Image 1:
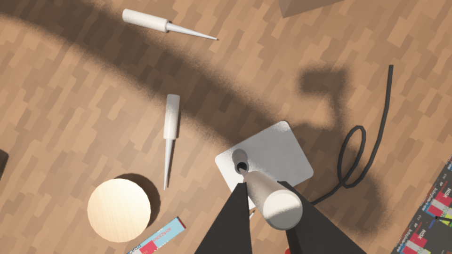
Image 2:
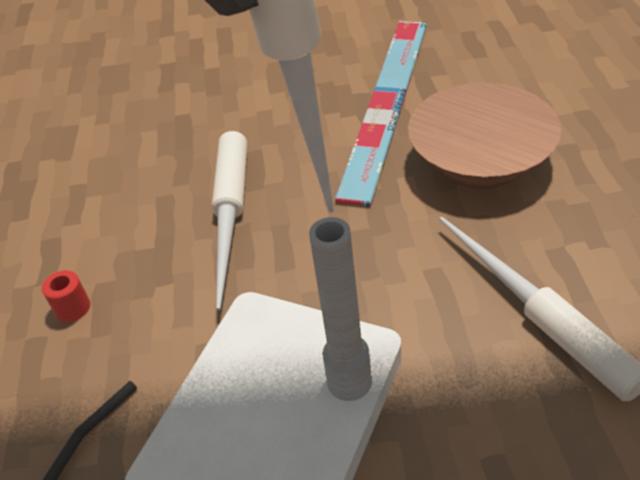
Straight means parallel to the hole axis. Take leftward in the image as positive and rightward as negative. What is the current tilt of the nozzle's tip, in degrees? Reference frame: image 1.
6°
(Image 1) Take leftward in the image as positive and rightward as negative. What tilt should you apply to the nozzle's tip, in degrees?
-6°
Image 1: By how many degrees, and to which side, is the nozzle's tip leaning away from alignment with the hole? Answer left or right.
6 degrees, left
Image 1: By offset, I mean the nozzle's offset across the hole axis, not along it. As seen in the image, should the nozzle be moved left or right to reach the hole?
Right
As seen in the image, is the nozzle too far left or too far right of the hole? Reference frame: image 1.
Too far left
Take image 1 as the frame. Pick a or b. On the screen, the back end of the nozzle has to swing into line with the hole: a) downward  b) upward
a
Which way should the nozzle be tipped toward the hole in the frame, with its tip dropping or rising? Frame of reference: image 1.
rising
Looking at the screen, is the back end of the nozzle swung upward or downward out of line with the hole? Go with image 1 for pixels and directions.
upward
